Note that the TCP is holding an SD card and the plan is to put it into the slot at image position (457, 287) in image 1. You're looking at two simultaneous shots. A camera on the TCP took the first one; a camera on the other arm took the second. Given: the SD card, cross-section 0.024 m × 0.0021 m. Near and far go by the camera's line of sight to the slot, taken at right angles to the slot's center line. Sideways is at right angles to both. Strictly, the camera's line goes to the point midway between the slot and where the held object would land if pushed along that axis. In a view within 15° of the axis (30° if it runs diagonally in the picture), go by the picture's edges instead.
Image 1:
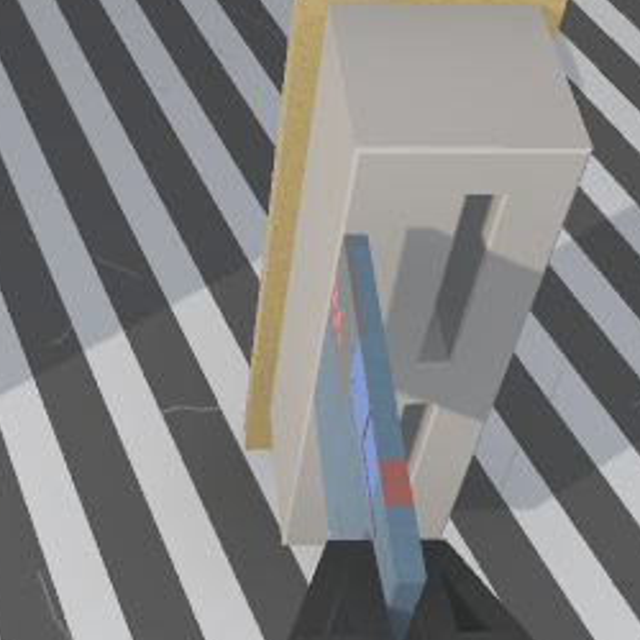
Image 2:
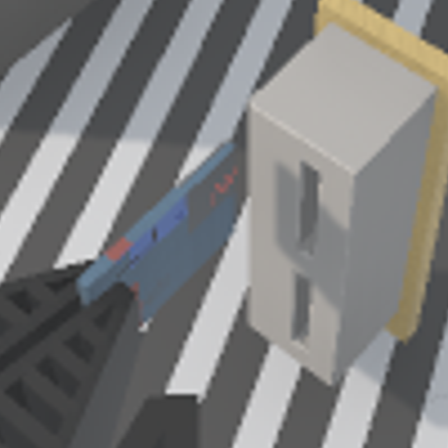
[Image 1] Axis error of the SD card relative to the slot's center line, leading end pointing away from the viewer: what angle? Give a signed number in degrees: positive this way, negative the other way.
+0.6

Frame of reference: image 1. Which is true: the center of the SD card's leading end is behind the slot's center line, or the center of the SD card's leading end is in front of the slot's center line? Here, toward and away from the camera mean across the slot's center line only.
in front

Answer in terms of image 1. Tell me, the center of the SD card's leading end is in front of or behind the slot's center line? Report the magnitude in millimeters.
3.6 mm in front

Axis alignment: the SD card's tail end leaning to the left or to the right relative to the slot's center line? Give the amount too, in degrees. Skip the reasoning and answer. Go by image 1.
0.3° left

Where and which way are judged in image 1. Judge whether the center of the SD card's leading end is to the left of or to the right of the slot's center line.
left

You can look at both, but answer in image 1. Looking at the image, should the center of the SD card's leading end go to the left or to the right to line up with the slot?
right
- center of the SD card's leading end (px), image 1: (337, 320)
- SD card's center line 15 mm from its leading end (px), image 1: (357, 458)
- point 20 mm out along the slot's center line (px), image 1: (501, 468)
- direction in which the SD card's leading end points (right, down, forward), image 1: [-0.03, -0.73, 0.68]
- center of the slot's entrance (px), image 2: (307, 212)
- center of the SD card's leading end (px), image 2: (231, 187)
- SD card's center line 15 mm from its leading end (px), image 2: (167, 249)
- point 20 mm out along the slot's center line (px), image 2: (224, 300)
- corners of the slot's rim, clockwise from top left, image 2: (301, 161), (318, 173), (312, 259), (297, 248)
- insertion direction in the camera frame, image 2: [0.63, -0.59, 0.50]
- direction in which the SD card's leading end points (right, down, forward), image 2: [0.64, -0.58, 0.51]
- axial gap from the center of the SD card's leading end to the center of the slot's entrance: 4.1 mm
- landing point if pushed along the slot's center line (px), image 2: (247, 170)
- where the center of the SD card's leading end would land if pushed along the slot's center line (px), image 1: (332, 286)

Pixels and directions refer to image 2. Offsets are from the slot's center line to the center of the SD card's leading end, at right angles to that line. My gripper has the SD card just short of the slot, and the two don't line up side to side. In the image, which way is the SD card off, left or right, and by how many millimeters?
Left, 11.4 mm

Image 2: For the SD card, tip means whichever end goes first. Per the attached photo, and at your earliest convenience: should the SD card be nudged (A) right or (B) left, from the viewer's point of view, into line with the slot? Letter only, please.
A
